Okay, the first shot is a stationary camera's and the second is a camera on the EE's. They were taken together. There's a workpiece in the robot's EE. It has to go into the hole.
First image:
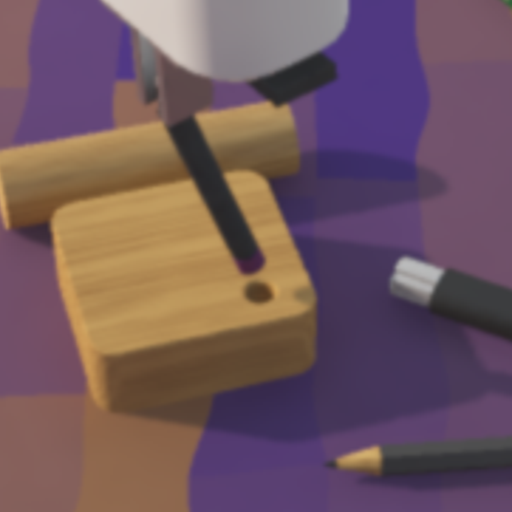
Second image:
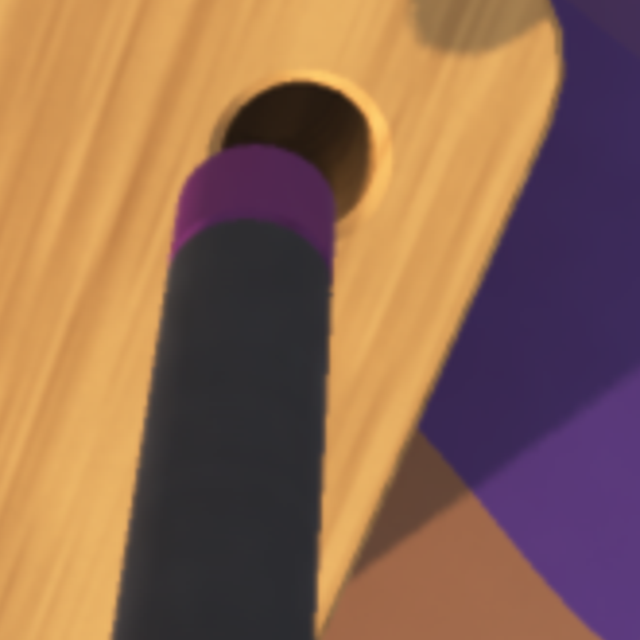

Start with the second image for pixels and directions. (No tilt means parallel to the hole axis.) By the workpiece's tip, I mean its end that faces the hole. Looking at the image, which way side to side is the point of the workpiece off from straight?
Right

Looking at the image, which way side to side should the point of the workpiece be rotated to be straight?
Left

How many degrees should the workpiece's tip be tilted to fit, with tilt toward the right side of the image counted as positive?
-10°

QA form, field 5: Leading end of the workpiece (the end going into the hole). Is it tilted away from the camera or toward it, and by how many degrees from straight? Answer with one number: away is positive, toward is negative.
-15°

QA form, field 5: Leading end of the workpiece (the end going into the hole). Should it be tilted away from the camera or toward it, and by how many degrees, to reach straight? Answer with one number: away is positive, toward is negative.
15°

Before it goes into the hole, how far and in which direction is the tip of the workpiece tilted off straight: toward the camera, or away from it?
15° toward the camera

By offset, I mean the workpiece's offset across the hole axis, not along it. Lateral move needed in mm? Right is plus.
3.1 mm
